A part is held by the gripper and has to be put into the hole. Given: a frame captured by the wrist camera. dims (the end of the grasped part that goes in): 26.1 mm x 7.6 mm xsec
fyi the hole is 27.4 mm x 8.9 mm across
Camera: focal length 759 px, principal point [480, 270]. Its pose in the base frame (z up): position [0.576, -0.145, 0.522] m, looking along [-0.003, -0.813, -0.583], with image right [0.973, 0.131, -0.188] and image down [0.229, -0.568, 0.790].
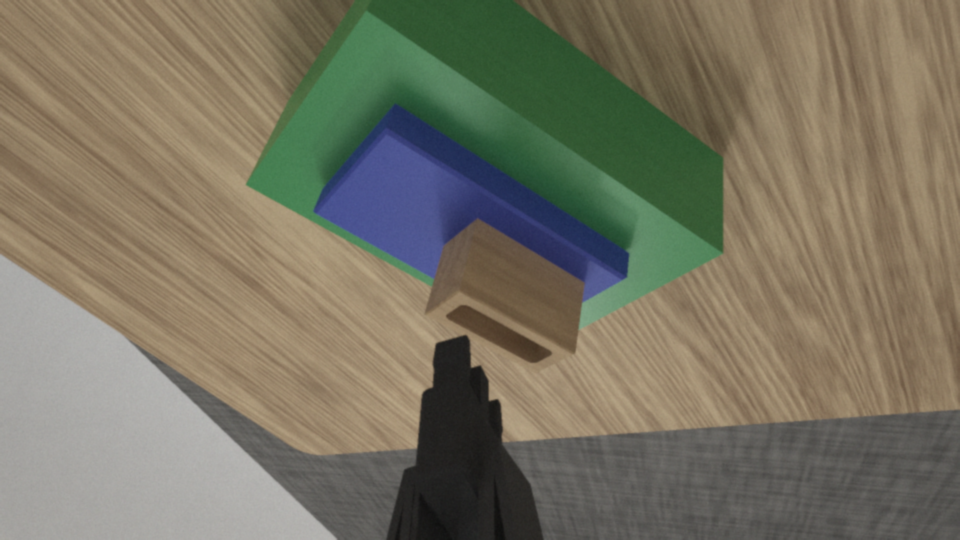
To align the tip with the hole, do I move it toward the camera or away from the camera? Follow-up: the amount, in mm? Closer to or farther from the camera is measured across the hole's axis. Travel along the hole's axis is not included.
Away, 2.7 mm
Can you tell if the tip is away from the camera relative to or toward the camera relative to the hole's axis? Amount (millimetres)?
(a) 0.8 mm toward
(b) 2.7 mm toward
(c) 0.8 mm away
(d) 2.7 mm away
b
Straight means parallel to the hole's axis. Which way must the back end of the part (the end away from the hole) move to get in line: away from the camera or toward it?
Away from the camera
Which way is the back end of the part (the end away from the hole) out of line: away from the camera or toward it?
Toward it
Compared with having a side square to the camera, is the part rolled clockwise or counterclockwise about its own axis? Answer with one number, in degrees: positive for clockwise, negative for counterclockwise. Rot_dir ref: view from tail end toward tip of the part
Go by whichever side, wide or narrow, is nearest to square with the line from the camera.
-21
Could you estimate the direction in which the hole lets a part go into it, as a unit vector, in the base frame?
[0.00, 0.00, -1.00]
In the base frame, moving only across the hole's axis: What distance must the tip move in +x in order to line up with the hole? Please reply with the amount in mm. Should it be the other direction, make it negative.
5.1
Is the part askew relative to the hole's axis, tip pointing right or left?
Left
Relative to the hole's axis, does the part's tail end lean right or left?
Right
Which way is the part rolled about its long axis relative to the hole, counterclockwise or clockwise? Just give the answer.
Clockwise
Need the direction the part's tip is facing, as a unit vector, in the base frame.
[-0.14, -0.33, -0.93]
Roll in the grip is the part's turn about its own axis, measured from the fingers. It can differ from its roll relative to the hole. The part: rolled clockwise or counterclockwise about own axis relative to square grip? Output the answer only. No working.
Clockwise
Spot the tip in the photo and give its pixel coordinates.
[469, 375]
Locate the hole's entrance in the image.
[499, 335]
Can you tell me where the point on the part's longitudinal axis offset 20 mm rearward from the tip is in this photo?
[468, 442]
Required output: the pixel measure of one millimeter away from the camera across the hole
2.2
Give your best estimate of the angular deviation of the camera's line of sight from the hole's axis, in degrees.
59 degrees
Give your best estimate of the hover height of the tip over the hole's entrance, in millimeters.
13.8 mm
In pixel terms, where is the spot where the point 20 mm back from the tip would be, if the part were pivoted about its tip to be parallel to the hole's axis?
[450, 457]
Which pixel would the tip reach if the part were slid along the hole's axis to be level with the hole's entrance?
[480, 325]
